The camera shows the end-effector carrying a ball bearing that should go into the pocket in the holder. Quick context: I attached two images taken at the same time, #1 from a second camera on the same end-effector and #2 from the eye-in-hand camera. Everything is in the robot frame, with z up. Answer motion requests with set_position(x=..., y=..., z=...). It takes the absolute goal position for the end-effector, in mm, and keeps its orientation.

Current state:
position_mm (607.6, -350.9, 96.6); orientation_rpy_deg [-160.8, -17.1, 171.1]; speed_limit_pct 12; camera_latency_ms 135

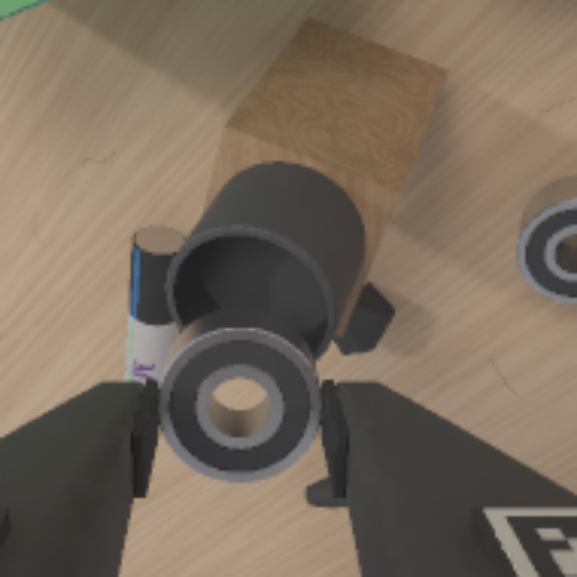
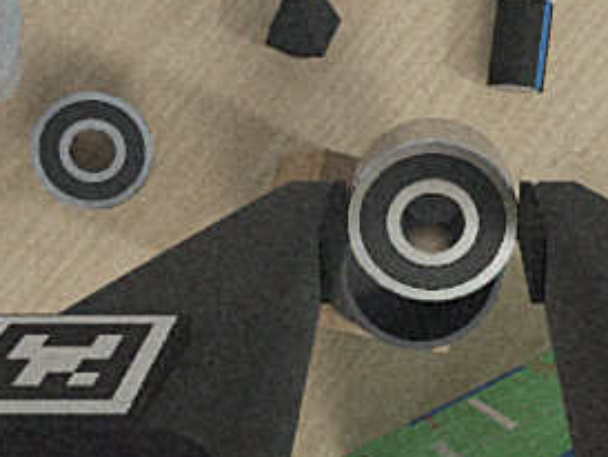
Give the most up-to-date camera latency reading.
135 ms
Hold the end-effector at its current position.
set_position(x=607.6, y=-350.9, z=96.6)
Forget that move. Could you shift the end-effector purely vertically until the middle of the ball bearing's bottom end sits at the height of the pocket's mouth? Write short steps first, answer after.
Now at (607.6, -350.9, 96.6)
Move by (0.0, 0.0, -5.7)
x: 607.6 + 0.0 = 607.6
y: -350.9 + 0.0 = -350.9
z: 96.6 - 5.7 = 90.9
Answer: set_position(x=607.6, y=-350.9, z=90.9)
